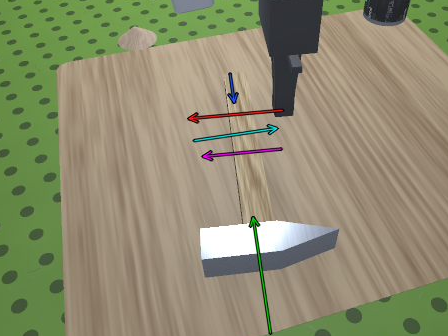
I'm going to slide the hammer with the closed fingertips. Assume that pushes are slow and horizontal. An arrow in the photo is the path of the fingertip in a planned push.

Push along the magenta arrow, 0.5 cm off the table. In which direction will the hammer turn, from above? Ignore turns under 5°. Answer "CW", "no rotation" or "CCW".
CCW
